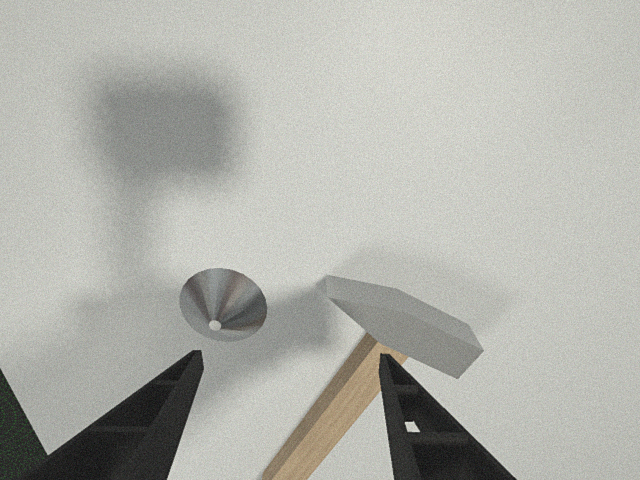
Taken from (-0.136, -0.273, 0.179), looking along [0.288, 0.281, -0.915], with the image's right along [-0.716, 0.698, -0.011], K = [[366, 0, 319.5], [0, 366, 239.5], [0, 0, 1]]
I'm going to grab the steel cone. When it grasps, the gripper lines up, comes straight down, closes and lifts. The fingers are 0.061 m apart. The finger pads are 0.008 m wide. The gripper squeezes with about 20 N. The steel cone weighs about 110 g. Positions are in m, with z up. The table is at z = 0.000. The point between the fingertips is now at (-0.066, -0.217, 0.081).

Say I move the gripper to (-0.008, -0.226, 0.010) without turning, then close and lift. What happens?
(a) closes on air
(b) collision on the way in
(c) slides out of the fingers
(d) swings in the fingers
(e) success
c
